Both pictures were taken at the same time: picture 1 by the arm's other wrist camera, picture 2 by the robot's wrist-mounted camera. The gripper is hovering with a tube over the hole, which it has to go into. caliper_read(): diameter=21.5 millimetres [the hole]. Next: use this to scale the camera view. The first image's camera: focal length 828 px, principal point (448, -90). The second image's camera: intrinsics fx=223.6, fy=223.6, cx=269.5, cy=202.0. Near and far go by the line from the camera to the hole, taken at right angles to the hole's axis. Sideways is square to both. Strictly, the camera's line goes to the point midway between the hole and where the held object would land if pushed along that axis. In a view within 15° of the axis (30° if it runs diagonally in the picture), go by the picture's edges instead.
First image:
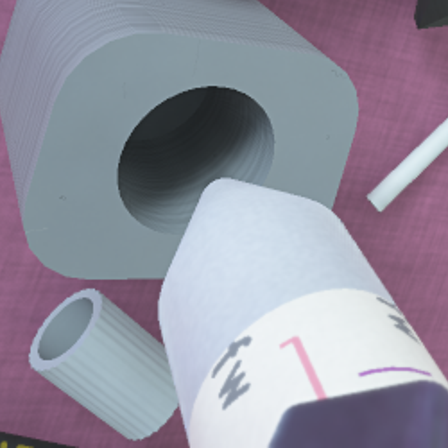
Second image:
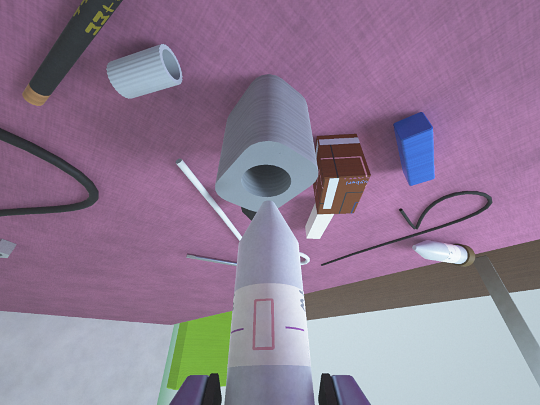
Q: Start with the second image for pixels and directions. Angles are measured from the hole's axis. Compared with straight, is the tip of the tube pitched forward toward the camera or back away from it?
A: The tip is pitched back away from the camera.
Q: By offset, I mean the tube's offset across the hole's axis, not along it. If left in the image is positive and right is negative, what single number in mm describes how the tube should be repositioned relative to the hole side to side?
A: +0.9 mm
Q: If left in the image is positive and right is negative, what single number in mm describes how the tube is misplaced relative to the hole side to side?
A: -0.9 mm
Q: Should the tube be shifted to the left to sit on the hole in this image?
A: Yes
